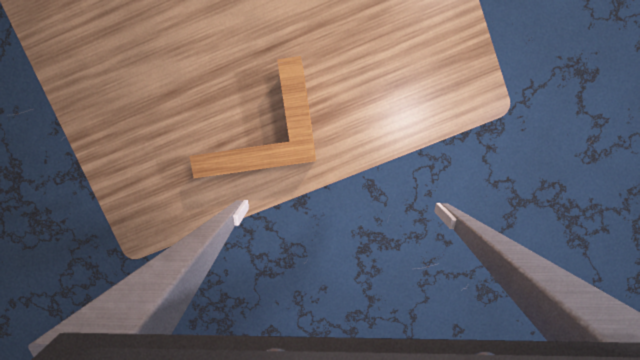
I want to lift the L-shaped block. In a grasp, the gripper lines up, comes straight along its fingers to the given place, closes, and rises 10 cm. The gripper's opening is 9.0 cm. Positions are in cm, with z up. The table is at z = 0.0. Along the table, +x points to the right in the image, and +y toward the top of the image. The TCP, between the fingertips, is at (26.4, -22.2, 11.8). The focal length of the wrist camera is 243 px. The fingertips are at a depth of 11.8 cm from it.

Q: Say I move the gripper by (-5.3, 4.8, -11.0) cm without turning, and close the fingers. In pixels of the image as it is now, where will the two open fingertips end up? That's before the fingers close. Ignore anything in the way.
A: (224, 128) and (322, 130)

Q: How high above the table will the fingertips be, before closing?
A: 0.8 cm

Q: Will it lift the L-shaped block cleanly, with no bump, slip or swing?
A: Yes
